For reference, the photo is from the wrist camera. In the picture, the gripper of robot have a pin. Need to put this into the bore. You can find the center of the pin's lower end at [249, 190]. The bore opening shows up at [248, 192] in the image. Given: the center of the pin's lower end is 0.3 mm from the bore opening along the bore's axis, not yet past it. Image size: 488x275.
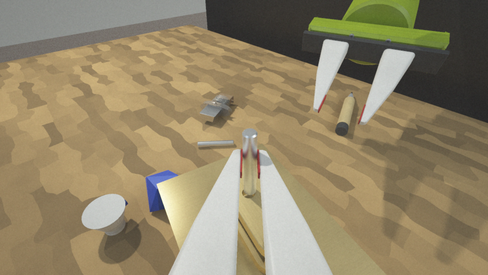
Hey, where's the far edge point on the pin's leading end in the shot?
[250, 186]

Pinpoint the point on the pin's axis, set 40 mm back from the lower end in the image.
[249, 145]

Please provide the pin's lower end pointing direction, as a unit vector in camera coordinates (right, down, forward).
[0.02, 0.77, 0.64]

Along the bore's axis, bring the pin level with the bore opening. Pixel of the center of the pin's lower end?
[249, 190]

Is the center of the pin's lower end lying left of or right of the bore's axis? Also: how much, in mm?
right, 0.7 mm

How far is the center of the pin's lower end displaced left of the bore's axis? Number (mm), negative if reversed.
-0.7

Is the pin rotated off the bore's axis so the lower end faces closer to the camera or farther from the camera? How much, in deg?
closer, 1°

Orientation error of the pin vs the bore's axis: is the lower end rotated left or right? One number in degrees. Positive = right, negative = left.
2
